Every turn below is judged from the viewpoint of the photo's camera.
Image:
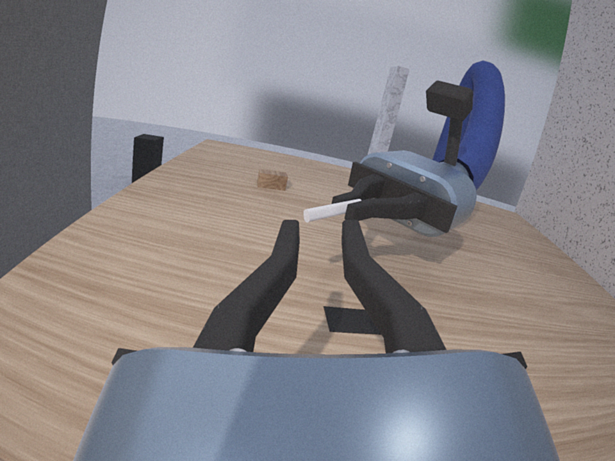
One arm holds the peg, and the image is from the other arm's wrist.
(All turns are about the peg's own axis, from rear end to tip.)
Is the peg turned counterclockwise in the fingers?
Yes
